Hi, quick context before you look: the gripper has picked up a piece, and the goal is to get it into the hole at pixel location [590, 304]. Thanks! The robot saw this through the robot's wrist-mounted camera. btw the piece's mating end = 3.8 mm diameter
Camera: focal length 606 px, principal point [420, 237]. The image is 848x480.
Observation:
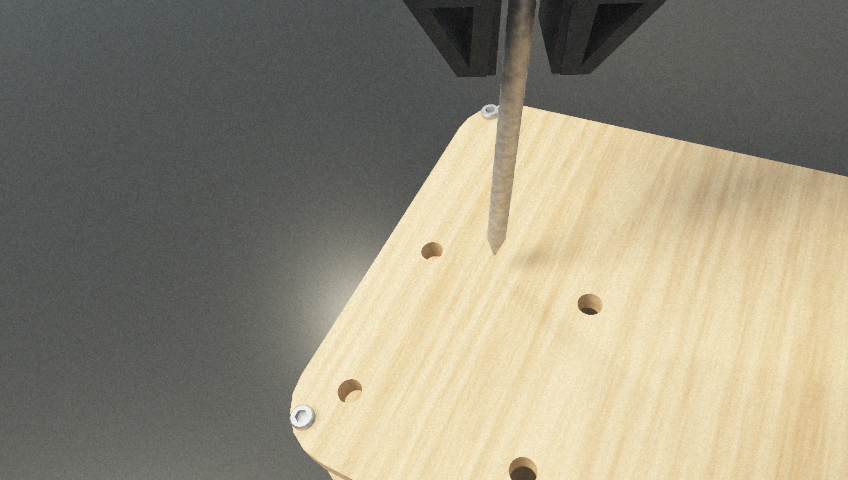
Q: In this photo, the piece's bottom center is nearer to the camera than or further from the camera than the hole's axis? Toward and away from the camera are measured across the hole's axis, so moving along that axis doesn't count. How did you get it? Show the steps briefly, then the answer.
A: Bottom at [494, 254], hole at [590, 304]
Gap along the axis ≈ 5.7 mm
Pushed straight in, it lands at [495, 269]
Its miss has a component of 31.4 px further from the camera
Scale that way ≈ 4.13 px/mm
Offset = 31.4 / 4.13 = 7.6 mm
Final answer: Further
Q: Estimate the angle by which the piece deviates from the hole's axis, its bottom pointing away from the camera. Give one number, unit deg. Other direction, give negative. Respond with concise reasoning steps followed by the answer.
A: If it were straight, the piece would be seen about 35° from end-on
It's seen about 39° from end-on
Its upper end leans 39 - 35 = 4° further from the camera, so its bottom points nearer to the camera
Final answer: -4
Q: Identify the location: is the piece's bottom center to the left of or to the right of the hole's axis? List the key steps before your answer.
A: Bottom at [494, 254], hole at [590, 304]
Gap along the axis ≈ 5.7 mm
Pushed straight in, it lands at [495, 269]
Its miss has a component of 94.7 px to the left
Scale that way ≈ 4.94 px/mm
Offset = 94.7 / 4.94 = 19.2 mm
Final answer: Left
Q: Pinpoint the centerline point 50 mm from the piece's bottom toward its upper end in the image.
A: [518, 36]
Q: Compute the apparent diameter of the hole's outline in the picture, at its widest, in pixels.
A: 26 px
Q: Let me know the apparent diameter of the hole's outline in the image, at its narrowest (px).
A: 21 px
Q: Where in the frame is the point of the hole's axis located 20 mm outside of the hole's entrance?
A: [598, 245]
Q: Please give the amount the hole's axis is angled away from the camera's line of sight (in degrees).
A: 31°
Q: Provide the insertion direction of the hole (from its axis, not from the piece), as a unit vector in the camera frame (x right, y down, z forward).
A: [0.15, 0.59, 0.79]
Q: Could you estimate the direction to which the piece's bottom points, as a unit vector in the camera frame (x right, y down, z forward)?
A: [0.02, 0.64, 0.76]
